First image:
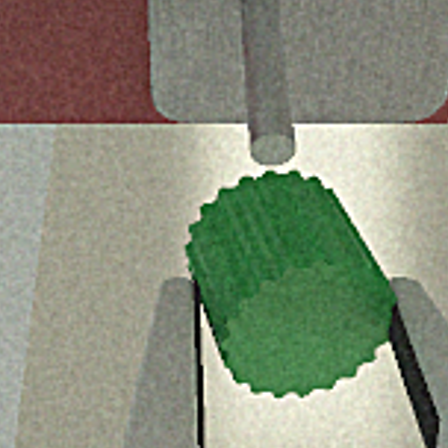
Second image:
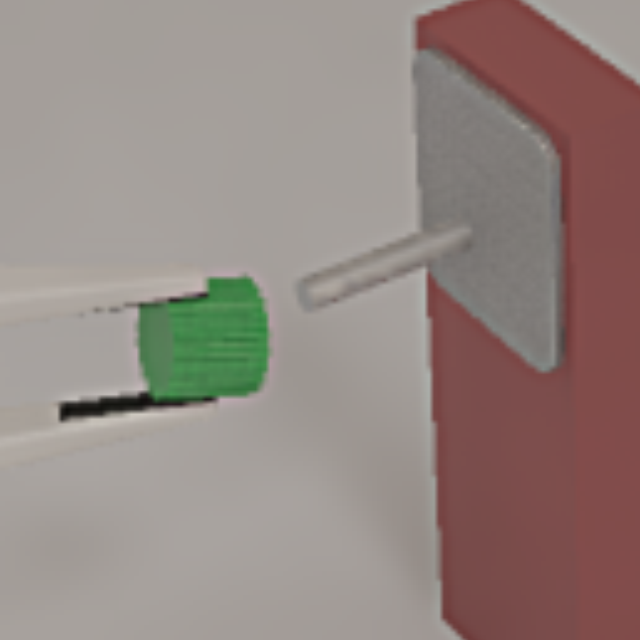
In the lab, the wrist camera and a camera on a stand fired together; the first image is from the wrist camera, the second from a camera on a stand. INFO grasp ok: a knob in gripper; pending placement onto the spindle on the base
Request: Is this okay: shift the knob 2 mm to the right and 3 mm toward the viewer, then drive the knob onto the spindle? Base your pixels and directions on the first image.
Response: No. Tilt the knob's back end 14 degrees to the left and 11 degrees away from the viewer, pivoting on its leading end. Then make that move, and guide it straight on.
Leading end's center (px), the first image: (264, 237)
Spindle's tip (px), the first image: (273, 150)
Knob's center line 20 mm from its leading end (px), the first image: (309, 329)
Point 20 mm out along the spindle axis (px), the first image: (282, 252)
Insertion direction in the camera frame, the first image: [0.00, -0.72, 0.70]
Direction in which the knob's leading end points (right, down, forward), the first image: [-0.23, -0.54, 0.81]
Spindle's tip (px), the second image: (303, 296)
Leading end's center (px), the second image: (249, 335)
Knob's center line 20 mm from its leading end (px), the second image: (156, 340)
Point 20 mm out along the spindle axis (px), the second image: (219, 329)
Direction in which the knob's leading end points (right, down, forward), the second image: [0.96, -0.04, 0.27]
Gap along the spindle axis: 15 mm
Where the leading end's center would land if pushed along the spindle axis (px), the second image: (311, 310)
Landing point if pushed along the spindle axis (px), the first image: (259, 163)
